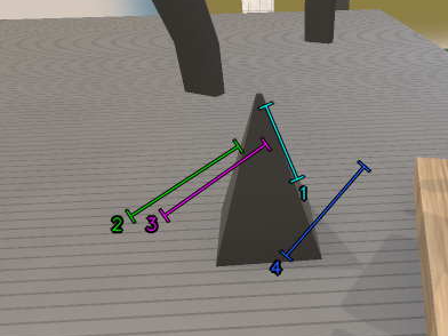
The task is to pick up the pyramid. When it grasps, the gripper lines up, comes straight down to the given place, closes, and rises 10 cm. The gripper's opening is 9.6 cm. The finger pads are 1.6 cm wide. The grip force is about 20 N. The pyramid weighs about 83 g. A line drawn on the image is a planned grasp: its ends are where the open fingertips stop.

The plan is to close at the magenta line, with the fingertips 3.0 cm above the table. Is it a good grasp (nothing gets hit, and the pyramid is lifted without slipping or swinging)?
No.
